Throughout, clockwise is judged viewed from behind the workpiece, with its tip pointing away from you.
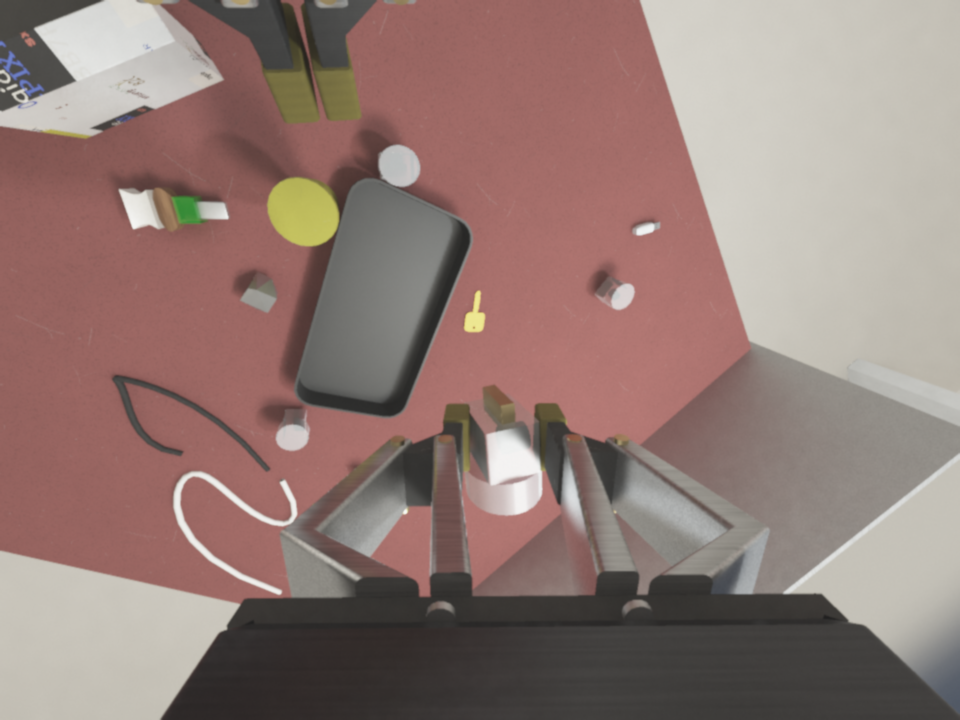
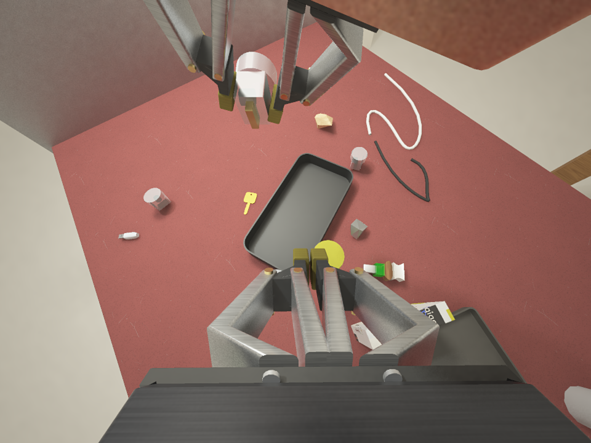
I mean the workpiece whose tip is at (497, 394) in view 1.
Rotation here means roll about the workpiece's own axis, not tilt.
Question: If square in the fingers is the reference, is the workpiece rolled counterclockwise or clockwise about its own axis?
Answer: Clockwise
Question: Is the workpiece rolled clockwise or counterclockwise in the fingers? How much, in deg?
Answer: Clockwise, 18°
